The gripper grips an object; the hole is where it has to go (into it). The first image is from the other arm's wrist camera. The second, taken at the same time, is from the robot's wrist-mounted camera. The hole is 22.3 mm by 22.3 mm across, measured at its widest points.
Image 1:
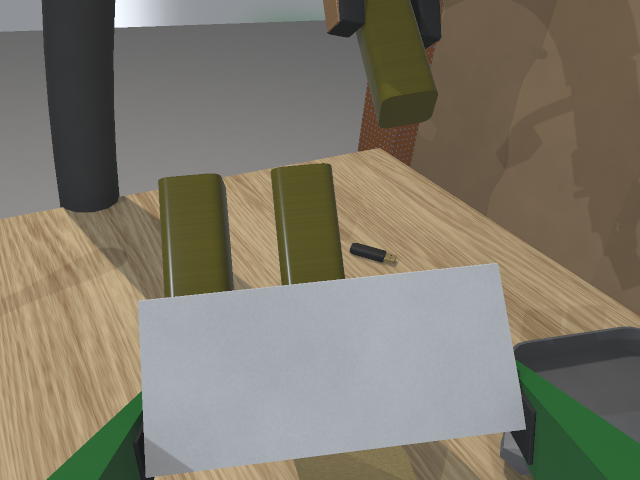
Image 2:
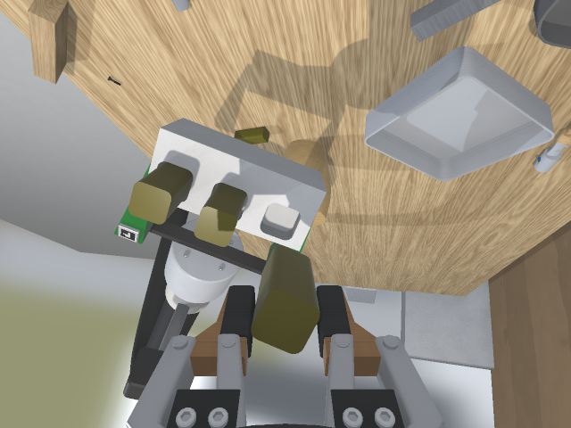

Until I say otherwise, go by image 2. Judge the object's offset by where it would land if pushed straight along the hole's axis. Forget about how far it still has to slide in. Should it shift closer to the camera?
No

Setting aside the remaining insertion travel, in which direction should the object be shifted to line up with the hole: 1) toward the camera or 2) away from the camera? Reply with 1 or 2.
2

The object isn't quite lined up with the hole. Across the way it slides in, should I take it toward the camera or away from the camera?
away

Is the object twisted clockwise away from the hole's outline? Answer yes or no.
Yes

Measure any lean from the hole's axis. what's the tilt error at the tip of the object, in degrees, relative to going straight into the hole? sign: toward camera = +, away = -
-9.8°

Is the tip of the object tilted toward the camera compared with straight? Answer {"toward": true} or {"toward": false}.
{"toward": false}

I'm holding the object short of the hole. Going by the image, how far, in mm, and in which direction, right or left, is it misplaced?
4.8 mm, right

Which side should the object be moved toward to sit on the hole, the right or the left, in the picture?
left

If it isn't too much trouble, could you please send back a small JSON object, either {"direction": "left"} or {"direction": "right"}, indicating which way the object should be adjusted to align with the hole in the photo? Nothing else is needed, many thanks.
{"direction": "left"}

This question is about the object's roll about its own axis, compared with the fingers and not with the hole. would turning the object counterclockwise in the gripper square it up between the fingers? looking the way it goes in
yes

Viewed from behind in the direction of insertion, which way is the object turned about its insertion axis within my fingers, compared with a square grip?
Clockwise

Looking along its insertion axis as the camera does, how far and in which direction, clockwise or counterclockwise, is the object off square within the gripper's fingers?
It's 25.1° clockwise off square in the fingers.
